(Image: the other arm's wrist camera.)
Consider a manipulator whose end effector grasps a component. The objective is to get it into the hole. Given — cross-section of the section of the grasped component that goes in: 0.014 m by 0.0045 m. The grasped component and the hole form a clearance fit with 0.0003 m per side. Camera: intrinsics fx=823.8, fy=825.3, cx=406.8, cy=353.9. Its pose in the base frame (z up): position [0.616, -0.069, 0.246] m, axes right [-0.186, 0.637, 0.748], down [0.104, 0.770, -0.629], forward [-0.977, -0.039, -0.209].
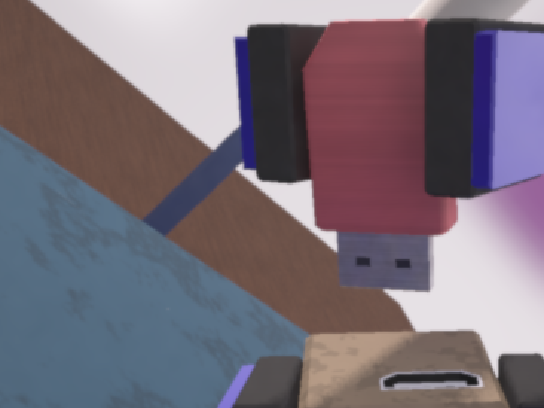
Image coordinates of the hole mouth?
[430, 379]
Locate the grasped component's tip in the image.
[388, 285]
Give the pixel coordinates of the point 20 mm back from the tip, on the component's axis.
[382, 150]
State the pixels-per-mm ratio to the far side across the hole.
2.8
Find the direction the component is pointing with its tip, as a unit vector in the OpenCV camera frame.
[0.03, 0.92, 0.40]
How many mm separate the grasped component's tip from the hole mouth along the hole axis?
14.3 mm
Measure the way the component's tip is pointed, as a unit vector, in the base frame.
[-0.30, 0.71, -0.64]
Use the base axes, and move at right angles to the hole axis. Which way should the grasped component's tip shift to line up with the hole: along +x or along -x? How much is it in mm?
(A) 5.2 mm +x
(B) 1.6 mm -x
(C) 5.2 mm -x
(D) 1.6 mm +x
D
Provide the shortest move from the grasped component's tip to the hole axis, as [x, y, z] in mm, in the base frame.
[1.6, 5.1, 4.6]
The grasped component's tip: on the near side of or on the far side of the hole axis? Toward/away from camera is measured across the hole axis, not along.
far side
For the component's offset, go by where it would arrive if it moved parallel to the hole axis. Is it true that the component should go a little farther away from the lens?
No
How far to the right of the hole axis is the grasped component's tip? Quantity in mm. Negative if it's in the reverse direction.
-6.4
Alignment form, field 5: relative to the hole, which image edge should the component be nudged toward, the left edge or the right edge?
Right edge
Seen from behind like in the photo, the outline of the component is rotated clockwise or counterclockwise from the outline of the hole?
clockwise
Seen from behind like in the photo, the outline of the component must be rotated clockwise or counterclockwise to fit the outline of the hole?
counterclockwise
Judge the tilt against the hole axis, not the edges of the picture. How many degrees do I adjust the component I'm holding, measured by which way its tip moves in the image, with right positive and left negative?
-2°
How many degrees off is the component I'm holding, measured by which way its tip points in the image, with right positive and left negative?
2°
